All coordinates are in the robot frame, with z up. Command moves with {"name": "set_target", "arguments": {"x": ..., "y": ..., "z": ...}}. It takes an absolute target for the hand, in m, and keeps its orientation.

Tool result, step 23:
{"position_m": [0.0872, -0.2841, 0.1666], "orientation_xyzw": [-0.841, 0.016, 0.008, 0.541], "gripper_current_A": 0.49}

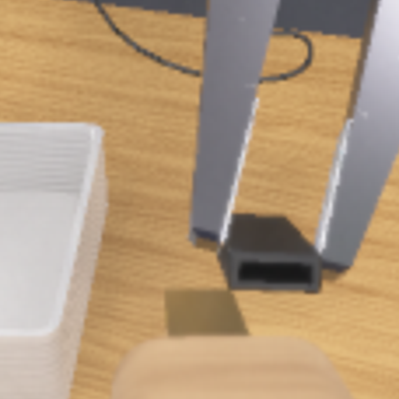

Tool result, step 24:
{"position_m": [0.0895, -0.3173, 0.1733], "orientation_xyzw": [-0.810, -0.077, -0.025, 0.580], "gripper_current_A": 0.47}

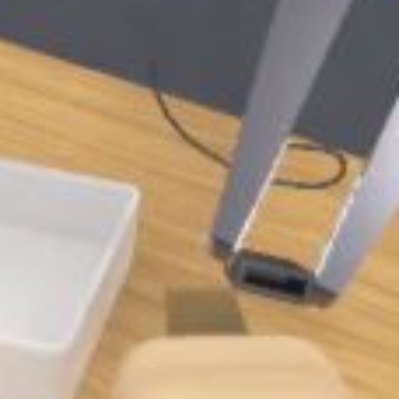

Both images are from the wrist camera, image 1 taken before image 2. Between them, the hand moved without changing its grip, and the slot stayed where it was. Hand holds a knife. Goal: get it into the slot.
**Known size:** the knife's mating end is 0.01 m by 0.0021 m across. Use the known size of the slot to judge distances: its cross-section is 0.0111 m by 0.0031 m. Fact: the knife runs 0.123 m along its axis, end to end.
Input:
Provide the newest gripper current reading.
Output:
0.47 A
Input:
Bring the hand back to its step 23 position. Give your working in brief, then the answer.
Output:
Now at [0.0895, -0.3173, 0.1733]
Move by [-0.0023, 0.0332, -0.0067]
x: 0.0895 - 0.0023 = 0.0872
y: -0.3173 + 0.0332 = -0.2841
z: 0.1733 - 0.0067 = 0.1666
=> {"name": "set_target", "arguments": {"x": 0.0872, "y": -0.2841, "z": 0.1666}}
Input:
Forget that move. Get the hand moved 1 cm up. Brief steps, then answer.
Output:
Now at [0.0895, -0.3173, 0.1733]
Move by [0.0000, 0.0000, 0.0100]
x: 0.0895 + 0.0000 = 0.0895
y: -0.3173 + 0.0000 = -0.3173
z: 0.1733 + 0.0100 = 0.1833
=> {"name": "set_target", "arguments": {"x": 0.0895, "y": -0.3173, "z": 0.1833}}
